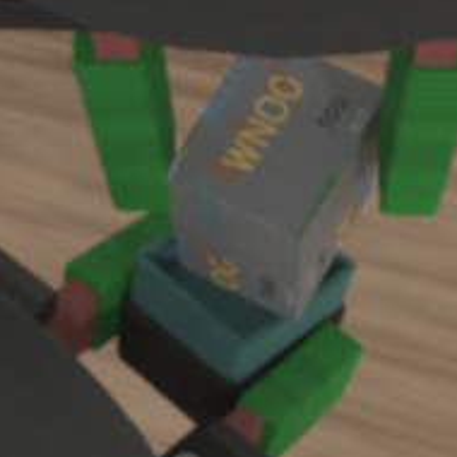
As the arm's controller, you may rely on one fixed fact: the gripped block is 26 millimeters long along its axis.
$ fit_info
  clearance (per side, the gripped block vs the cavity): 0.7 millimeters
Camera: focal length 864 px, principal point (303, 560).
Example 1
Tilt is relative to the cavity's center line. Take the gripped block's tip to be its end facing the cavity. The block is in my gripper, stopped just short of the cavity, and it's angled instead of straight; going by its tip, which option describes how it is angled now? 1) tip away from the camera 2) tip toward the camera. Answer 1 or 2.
1
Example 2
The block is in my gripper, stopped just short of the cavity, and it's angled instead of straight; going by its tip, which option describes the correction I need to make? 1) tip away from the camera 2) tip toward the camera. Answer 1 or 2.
2
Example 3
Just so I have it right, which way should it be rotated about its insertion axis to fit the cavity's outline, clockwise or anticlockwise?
Clockwise
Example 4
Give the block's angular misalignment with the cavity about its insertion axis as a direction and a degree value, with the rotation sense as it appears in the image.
anticlockwise 15 deg
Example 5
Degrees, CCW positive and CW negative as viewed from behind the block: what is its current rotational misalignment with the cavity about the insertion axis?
15°
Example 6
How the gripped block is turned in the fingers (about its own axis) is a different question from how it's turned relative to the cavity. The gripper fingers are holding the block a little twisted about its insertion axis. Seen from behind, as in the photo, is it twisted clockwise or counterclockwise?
Clockwise
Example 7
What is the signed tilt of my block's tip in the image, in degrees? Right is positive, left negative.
10°
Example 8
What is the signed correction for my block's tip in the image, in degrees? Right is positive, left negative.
-10°
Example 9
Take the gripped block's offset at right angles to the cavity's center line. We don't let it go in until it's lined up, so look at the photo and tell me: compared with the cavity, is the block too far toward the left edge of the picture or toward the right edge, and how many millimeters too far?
Toward the right edge, 3.3 mm
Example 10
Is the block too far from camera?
Yes
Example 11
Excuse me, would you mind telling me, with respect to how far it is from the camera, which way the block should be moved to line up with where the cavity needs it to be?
Nearer the camera
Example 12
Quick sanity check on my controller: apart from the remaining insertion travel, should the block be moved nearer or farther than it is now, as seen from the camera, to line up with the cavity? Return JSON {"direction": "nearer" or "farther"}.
{"direction": "nearer"}
